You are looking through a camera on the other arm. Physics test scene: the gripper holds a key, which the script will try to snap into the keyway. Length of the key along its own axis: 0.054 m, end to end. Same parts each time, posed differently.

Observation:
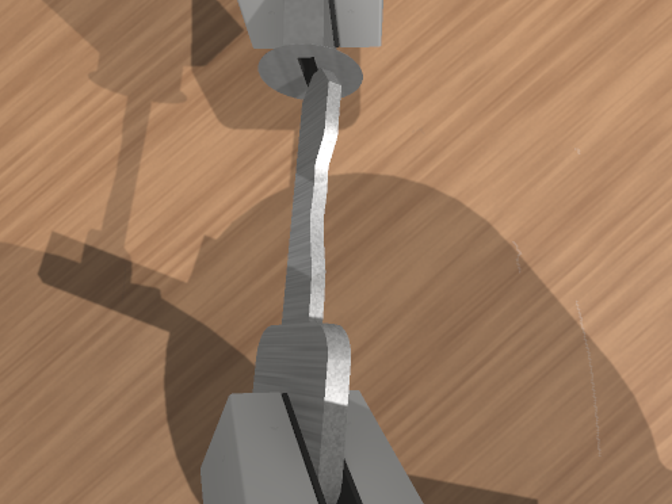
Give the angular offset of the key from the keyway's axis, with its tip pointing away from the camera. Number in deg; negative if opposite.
-2
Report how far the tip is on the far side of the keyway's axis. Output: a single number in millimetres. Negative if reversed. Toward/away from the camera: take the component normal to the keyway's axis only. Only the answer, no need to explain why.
-1.0
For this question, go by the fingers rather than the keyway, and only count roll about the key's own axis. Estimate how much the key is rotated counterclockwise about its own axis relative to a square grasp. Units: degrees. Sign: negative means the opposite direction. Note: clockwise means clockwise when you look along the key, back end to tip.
0
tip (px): (323, 73)
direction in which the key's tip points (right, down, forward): [0.05, -0.99, 0.16]

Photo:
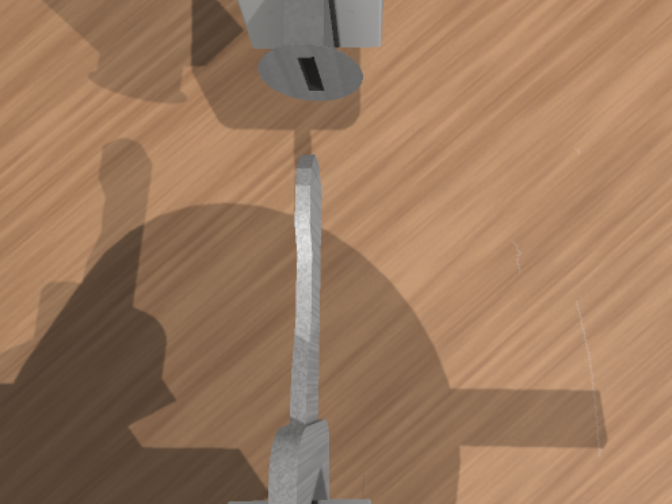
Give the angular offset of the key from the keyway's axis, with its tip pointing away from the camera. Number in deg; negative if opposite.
0
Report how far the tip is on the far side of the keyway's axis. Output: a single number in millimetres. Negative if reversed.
0.0
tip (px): (309, 158)
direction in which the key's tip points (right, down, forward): [-0.02, -0.98, 0.18]

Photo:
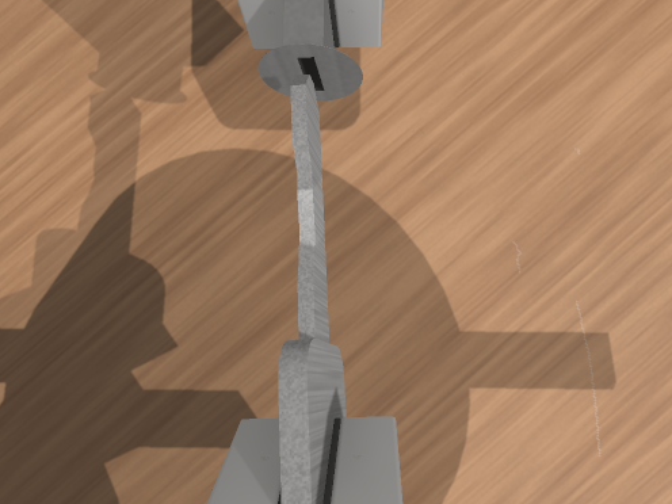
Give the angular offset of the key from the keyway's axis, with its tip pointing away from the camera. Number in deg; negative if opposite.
1
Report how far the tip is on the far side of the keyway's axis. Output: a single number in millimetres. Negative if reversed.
-3.4
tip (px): (304, 80)
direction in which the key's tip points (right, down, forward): [-0.07, -0.98, 0.19]

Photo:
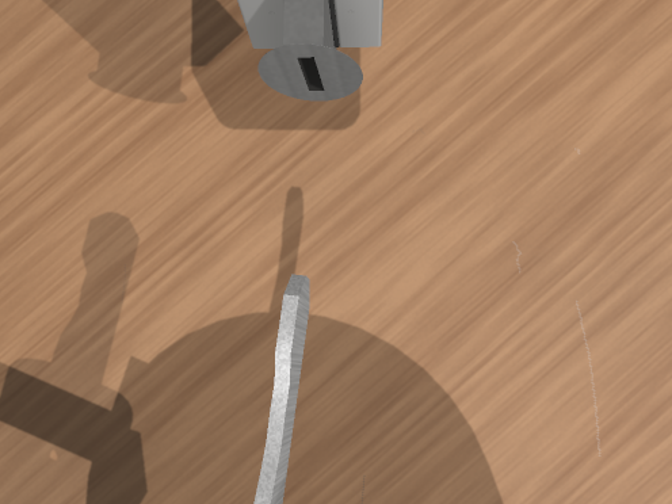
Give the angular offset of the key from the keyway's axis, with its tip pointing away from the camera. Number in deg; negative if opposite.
-2
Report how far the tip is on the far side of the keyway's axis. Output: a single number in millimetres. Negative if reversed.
1.0
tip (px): (300, 276)
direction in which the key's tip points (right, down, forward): [0.10, -0.98, 0.17]

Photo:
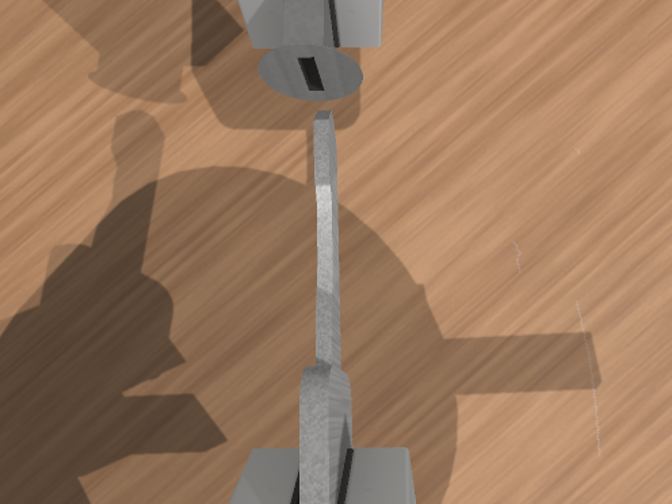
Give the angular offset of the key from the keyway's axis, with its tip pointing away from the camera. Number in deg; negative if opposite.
4
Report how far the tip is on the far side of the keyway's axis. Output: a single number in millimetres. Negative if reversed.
-0.5
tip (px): (325, 115)
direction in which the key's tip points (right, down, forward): [-0.05, -0.97, 0.25]

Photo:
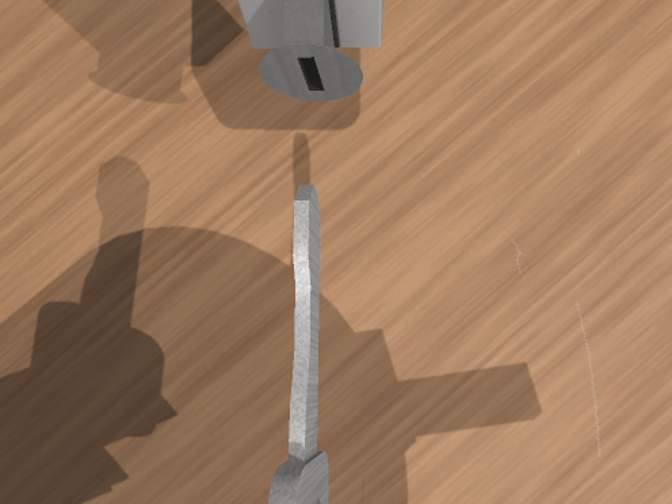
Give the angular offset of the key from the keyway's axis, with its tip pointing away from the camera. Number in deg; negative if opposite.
0
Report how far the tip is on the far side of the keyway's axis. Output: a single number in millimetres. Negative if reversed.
0.1
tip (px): (308, 187)
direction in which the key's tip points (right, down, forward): [-0.02, -0.98, 0.18]

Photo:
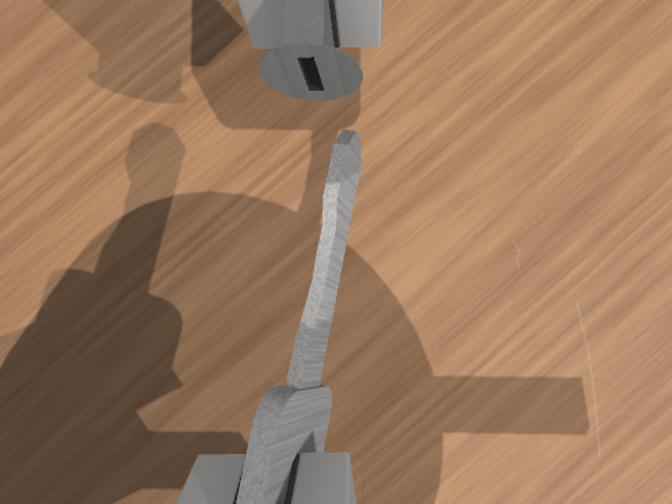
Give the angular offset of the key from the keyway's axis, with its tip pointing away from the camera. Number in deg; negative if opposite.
-5
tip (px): (352, 134)
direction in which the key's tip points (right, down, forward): [0.17, -0.98, 0.12]

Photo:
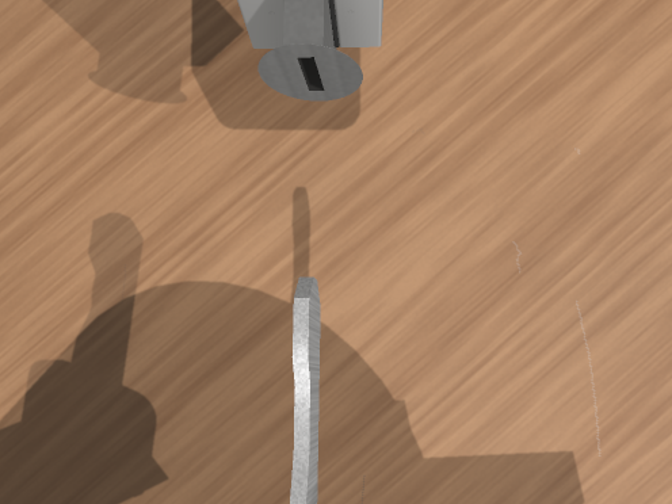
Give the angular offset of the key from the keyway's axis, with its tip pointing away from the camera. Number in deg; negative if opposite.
0
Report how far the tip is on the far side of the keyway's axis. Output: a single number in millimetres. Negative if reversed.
0.1
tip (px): (308, 279)
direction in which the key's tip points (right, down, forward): [-0.02, -0.98, 0.18]
